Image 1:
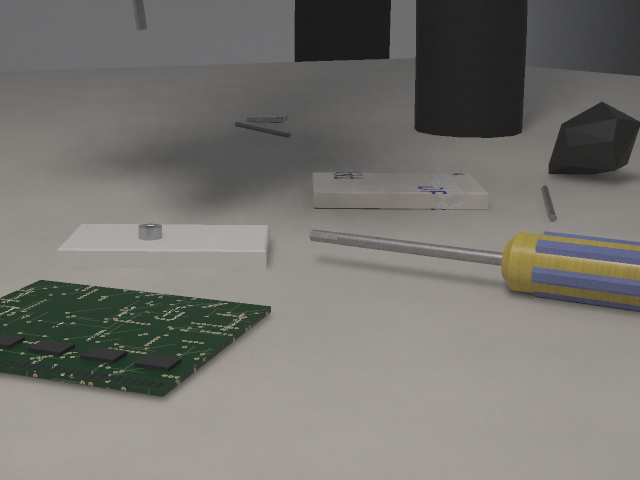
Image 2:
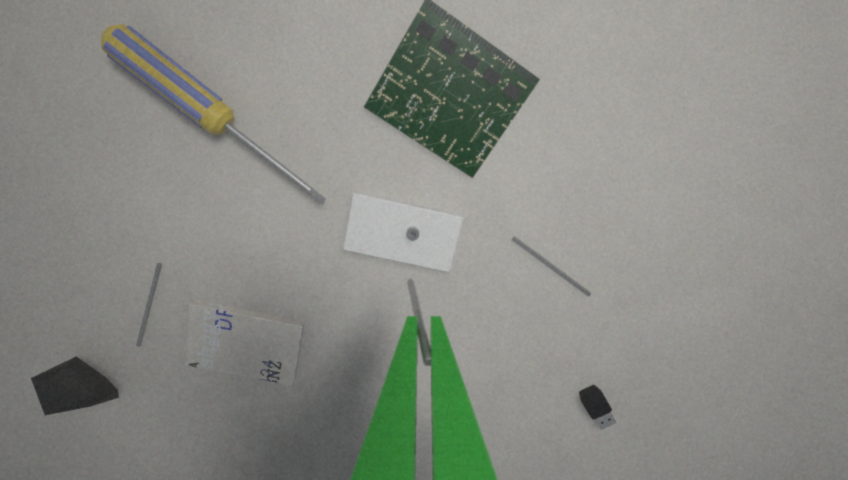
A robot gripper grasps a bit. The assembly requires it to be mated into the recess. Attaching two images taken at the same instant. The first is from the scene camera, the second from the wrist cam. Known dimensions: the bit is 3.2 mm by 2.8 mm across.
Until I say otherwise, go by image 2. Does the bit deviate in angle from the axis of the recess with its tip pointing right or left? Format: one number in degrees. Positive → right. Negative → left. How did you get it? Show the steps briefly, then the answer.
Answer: Tip at (410, 281)
50 mm back along its center line: (423, 340)
If it were straight, that would be at (406, 341)
The difference has a component of 16.9 px right
At about 2.94 px/mm, that's 16.9 / 2.94 = 5.7 mm
Its rear end leans asin(5.7 / 50) = 7° that way, so its tip points left
=> -7
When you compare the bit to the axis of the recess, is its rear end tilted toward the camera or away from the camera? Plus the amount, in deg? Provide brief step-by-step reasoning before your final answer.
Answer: Tip at (410, 281)
50 mm back along its center line: (423, 340)
If it were straight, that would be at (406, 341)
The difference has a component of 2.5 px toward the camera
At about 2.57 px/mm, that's 2.5 / 2.57 = 1.0 mm
Its rear end leans asin(1.0 / 50) = 1° that way, so its tip points away from the camera
=> 1 deg toward
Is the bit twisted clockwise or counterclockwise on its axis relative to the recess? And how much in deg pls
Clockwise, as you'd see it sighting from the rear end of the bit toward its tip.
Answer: Unclear from this view: probably between 4 deg clockwise and 40 deg counterclockwise. I'd look again from closer, or from another side.
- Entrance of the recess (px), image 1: (150, 226)
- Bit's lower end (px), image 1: (142, 29)
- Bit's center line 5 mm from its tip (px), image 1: (139, 13)
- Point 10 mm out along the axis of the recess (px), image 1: (149, 196)
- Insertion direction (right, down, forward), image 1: [-0.01, 0.97, 0.24]
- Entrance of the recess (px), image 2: (412, 234)
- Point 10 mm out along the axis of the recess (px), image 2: (412, 240)
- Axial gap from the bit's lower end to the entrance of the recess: 63.4 mm
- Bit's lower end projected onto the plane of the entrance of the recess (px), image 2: (413, 236)
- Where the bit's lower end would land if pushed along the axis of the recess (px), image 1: (147, 225)
